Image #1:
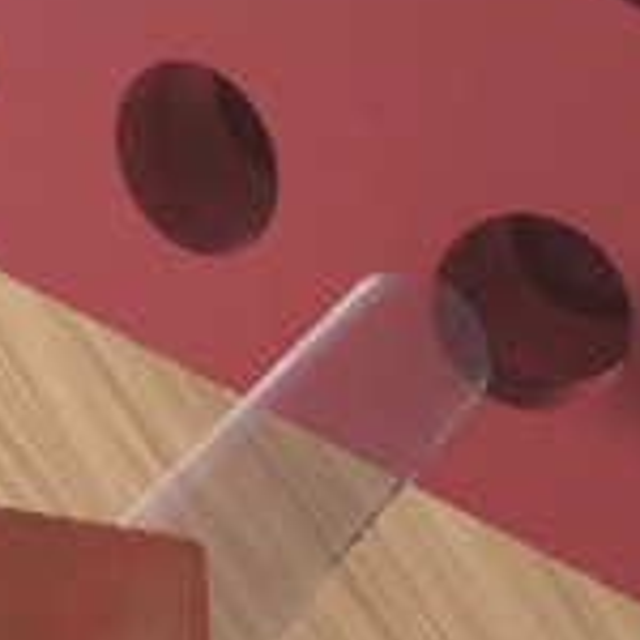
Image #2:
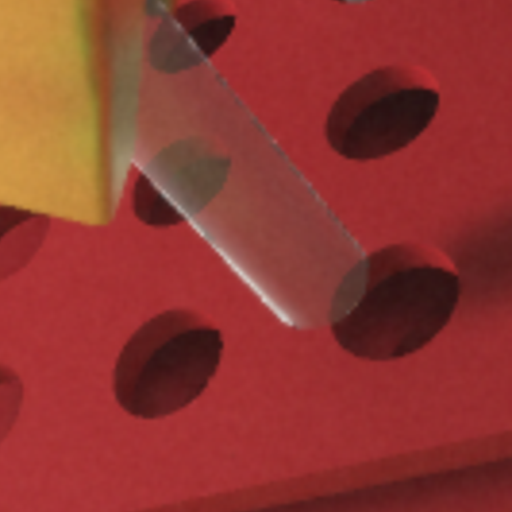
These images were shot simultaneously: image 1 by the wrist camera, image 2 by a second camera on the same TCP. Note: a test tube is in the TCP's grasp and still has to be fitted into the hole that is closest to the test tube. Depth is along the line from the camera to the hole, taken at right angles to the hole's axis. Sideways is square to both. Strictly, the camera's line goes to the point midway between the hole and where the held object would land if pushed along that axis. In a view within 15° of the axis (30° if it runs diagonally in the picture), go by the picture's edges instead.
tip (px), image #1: (418, 341)
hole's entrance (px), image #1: (527, 317)
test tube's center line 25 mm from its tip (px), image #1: (229, 549)
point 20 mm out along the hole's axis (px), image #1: (402, 460)
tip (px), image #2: (322, 285)
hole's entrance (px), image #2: (392, 300)
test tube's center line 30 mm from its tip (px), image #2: (184, 127)
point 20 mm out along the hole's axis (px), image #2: (313, 193)
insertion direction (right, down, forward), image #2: [0.55, 0.61, 0.57]
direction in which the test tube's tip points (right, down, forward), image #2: [0.56, 0.57, 0.60]
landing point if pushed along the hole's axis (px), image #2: (349, 318)
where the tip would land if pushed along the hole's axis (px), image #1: (459, 298)
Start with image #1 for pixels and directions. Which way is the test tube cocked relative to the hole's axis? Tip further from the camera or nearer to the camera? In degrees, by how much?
nearer, 3°
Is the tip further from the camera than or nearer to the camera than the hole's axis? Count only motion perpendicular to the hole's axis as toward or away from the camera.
further
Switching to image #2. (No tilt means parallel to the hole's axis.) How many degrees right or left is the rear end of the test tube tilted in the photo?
2° left.
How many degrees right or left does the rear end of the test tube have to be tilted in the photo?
2° right.
